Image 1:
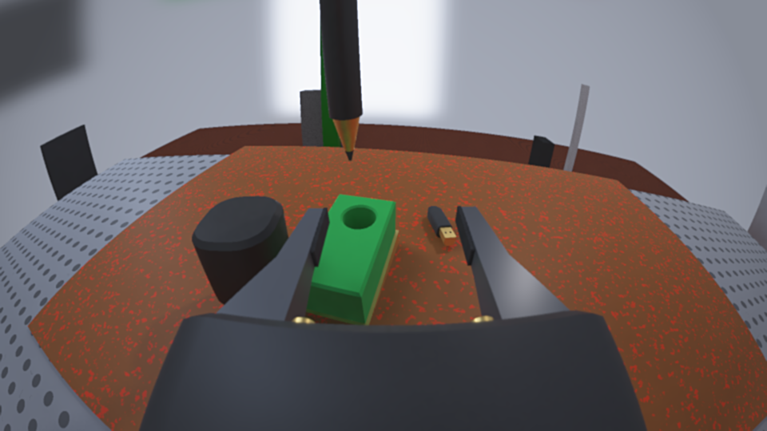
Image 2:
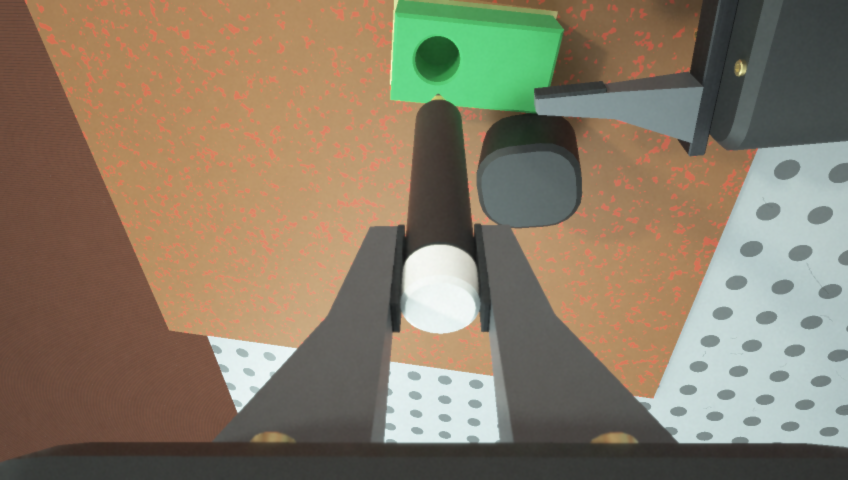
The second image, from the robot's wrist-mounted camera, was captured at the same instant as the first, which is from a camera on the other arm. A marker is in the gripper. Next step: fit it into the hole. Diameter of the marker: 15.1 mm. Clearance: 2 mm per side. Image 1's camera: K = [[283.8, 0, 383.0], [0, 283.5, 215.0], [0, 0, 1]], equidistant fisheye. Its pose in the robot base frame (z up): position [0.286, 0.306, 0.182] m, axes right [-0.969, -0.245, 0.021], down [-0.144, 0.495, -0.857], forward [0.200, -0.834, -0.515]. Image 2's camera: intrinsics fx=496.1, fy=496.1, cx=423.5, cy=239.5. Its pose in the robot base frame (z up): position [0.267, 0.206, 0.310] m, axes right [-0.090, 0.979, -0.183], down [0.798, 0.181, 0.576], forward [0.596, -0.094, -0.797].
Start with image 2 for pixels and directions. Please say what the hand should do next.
Move the marker 1.7 mm toward the viewer. Then slide it straight in.
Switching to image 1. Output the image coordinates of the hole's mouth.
[359, 216]
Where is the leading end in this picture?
[350, 160]
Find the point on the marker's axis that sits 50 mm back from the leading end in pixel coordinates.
[341, 56]
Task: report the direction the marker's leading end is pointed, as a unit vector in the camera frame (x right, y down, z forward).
[0.02, 0.76, 0.64]
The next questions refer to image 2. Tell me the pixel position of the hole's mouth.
[437, 60]
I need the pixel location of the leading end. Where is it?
[438, 95]
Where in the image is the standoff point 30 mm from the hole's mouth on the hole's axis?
[437, 85]
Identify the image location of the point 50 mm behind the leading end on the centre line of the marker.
[438, 159]
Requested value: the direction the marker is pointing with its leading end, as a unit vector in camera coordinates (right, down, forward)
[0.02, -0.60, 0.80]
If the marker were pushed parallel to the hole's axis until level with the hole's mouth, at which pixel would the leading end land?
[438, 64]
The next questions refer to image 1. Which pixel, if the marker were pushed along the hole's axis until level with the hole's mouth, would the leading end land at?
[356, 216]
